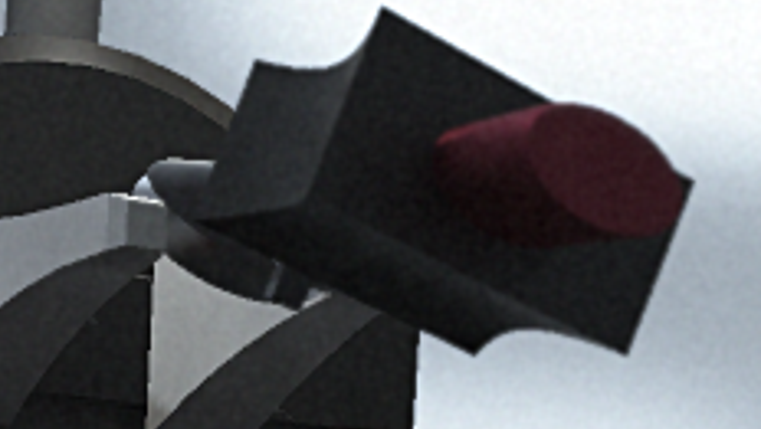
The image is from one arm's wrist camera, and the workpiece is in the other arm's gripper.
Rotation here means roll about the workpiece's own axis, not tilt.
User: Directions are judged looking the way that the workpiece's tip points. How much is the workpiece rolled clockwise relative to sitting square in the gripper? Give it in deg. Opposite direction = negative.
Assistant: -17
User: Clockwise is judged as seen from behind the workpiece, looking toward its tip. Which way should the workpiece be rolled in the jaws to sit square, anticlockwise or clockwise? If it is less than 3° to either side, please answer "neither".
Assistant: clockwise
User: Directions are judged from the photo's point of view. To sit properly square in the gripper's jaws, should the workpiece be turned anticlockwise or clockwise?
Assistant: anticlockwise
